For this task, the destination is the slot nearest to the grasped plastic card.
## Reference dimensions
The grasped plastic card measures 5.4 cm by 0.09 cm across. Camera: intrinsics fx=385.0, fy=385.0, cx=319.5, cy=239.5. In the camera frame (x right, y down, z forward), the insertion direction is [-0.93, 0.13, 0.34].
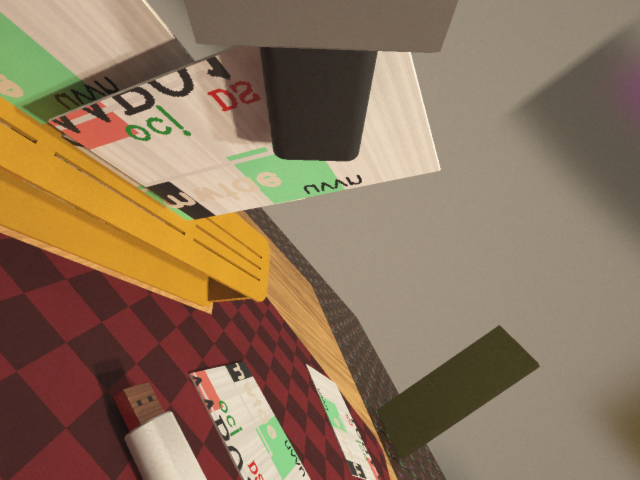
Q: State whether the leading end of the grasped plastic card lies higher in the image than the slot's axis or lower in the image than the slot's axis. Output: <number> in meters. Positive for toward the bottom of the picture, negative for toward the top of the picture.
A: -0.006
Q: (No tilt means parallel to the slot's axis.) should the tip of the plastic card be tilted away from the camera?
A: no
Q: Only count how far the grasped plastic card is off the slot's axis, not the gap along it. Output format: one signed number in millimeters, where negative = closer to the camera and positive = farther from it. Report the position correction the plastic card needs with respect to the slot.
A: 7
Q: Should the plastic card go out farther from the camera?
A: Yes
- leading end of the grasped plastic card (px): (135, 179)
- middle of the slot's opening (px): (131, 200)
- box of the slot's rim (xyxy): [57, 153, 183, 234]
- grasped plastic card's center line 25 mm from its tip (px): (201, 161)
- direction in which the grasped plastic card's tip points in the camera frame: [-0.92, 0.14, 0.38]
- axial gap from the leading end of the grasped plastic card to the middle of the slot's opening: 0.011 m
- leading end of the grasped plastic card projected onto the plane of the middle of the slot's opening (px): (107, 185)
